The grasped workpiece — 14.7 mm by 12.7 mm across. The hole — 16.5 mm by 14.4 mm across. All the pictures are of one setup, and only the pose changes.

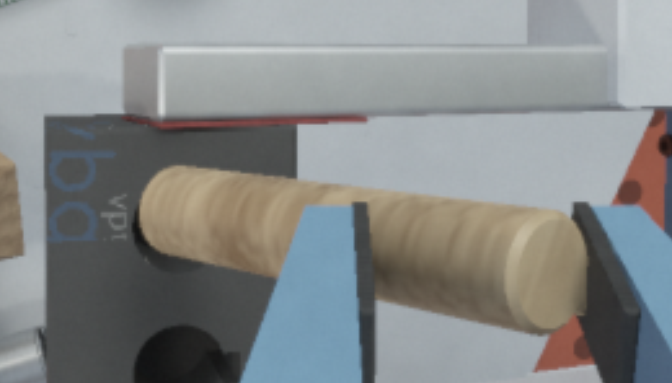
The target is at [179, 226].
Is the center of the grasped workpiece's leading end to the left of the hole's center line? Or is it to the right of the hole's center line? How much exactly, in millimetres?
Left, 2 mm
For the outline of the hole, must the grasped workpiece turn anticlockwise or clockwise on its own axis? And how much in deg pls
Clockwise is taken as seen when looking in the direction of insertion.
Anticlockwise, 29°

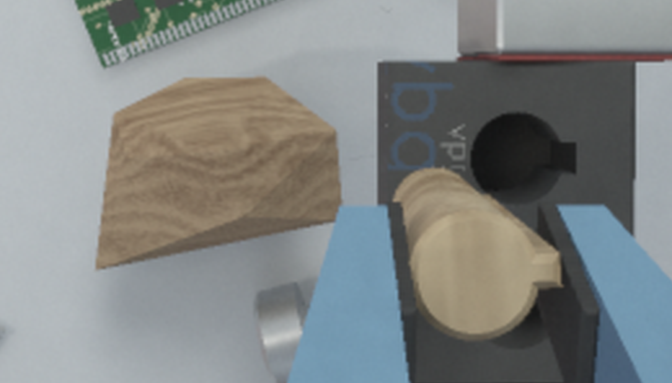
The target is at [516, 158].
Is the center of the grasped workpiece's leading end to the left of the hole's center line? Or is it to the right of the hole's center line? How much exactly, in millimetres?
Left, 13 mm
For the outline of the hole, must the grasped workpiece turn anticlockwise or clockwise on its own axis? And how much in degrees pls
Clockwise, 4°

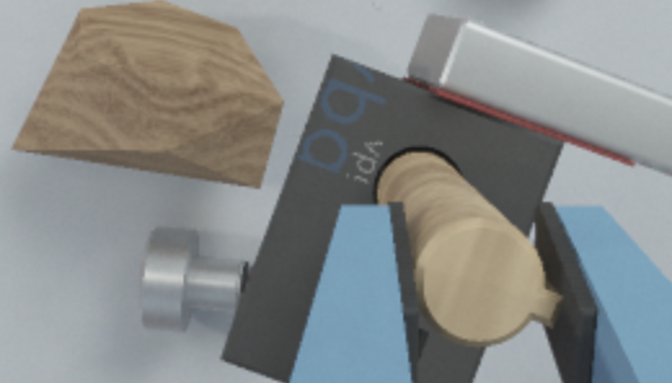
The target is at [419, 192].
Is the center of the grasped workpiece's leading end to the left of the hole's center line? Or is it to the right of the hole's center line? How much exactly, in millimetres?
0 mm
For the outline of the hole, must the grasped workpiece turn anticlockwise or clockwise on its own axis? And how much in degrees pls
0°

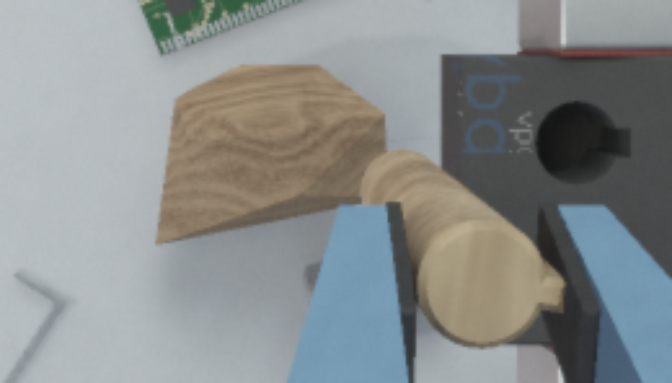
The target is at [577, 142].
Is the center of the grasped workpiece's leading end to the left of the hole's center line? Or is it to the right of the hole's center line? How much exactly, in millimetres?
Left, 32 mm
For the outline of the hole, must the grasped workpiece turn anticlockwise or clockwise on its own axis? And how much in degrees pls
Anticlockwise, 9°

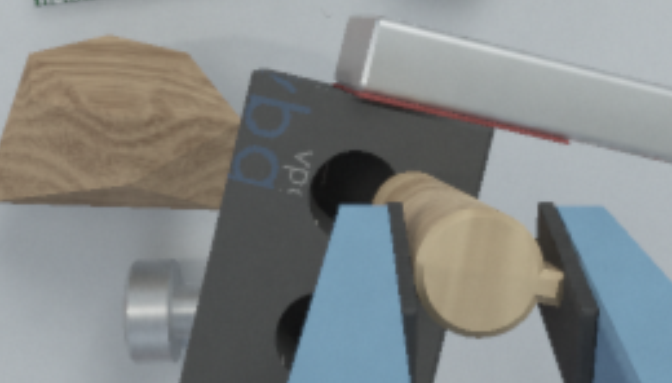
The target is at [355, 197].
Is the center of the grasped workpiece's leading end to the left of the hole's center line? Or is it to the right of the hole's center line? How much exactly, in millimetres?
Right, 9 mm
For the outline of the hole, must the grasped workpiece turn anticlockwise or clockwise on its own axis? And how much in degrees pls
Clockwise, 2°

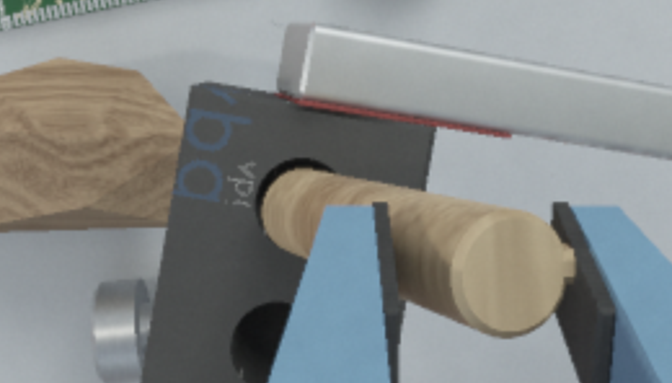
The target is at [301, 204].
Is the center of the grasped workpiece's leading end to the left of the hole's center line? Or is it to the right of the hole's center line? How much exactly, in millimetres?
0 mm
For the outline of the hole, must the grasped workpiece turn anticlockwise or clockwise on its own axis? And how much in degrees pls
Clockwise, 13°
